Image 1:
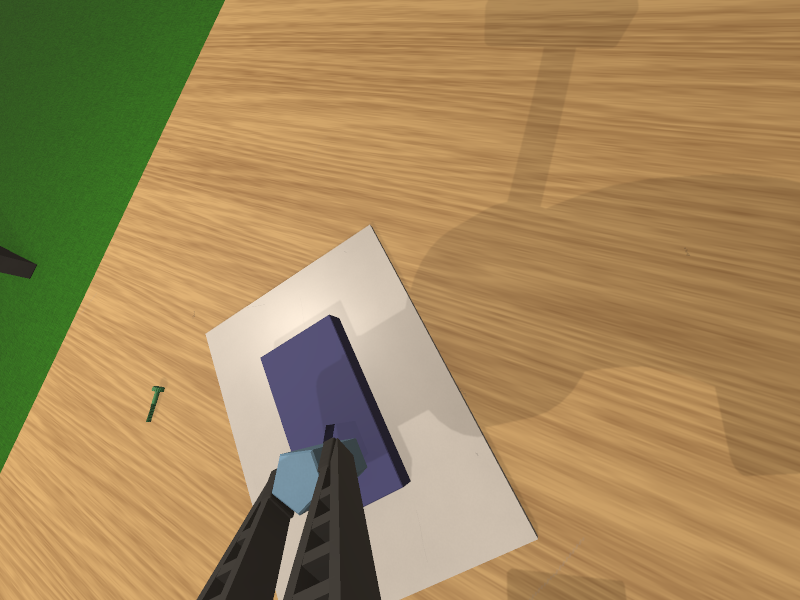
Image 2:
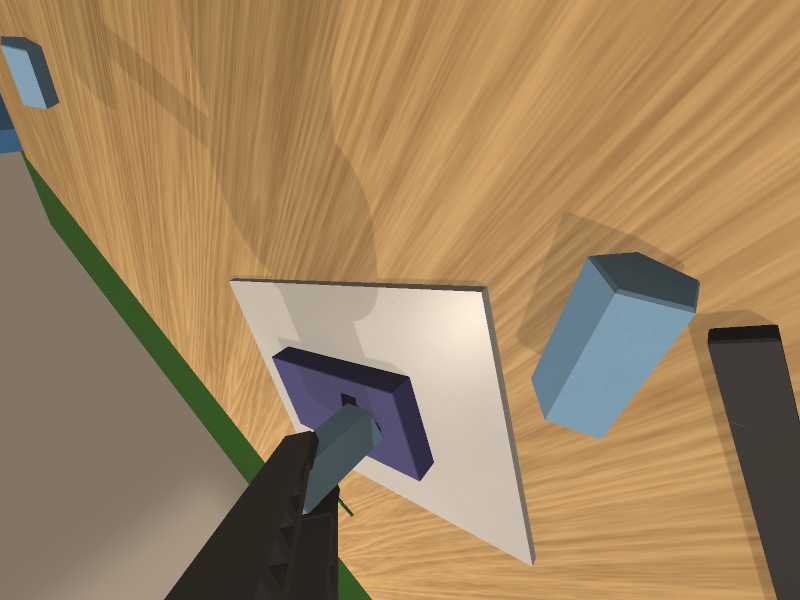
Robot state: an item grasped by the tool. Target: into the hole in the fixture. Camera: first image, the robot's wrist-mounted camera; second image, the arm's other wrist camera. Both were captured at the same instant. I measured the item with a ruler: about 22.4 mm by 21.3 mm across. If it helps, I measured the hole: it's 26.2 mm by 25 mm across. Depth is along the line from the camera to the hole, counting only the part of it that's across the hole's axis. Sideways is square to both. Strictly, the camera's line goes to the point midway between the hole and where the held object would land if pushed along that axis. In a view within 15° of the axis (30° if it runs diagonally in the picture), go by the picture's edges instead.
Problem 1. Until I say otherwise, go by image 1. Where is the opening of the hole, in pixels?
(342,447)
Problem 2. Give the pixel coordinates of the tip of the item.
(345,461)
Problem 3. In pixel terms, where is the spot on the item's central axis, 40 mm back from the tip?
(300,478)
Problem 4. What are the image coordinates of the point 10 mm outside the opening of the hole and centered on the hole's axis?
(332,450)
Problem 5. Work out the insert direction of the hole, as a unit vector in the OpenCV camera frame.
[0.34, 0.23, 0.91]
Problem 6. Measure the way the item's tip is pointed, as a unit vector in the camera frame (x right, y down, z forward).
[0.29, 0.26, 0.92]
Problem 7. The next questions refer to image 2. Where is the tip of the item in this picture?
(364,423)
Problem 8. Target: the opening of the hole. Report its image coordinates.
(359,415)
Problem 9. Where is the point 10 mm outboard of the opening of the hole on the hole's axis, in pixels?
(344,430)
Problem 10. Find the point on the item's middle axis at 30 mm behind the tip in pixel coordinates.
(312,470)
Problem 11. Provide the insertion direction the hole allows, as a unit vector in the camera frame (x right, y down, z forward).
[0.61, -0.43, 0.66]
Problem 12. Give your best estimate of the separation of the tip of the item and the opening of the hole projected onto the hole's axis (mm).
2.9 mm
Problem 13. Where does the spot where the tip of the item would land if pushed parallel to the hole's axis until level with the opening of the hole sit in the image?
(368,419)
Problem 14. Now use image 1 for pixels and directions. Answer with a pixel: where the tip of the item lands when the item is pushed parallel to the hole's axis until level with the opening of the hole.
(348,460)
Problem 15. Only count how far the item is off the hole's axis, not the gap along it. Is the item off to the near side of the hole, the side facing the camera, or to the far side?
near
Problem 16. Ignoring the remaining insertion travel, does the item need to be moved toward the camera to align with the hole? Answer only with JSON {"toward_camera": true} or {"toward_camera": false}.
{"toward_camera": false}
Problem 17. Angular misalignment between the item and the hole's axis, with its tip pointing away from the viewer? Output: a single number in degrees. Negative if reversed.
3
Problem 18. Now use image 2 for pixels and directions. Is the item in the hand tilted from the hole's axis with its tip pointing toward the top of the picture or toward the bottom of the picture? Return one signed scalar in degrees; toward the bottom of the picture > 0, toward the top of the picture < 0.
2
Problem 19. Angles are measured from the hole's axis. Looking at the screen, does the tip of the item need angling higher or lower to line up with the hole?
Higher
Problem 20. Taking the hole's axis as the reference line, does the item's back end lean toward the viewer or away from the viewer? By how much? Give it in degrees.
toward, 2°
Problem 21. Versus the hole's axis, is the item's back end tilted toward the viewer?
yes
